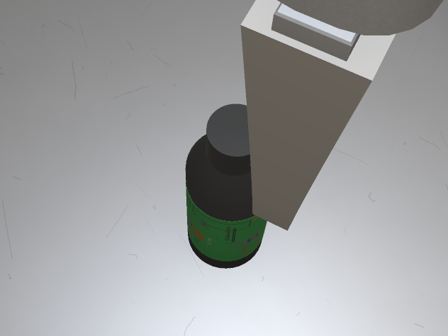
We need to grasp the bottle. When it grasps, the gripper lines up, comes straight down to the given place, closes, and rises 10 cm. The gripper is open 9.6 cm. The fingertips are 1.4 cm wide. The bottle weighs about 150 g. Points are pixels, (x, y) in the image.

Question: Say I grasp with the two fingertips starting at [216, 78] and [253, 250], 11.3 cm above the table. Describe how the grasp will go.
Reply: It's held firmly, and lifts cleanly.
